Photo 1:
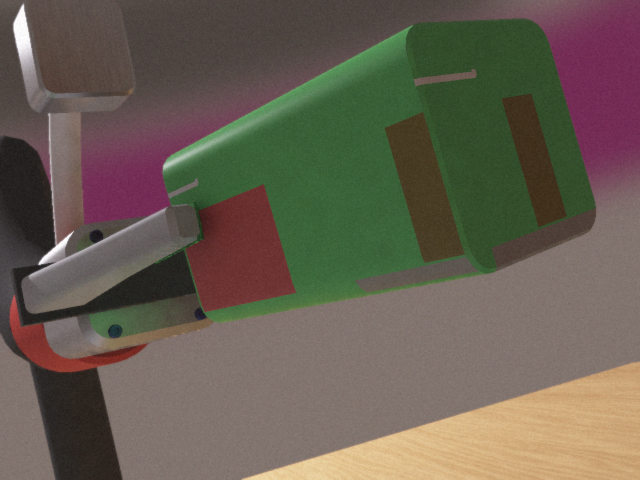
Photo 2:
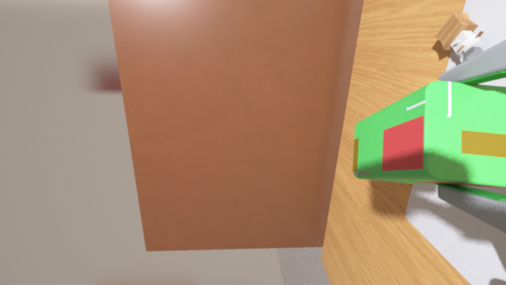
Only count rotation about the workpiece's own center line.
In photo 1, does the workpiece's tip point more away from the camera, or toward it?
Toward

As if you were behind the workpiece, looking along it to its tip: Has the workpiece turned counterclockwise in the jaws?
No
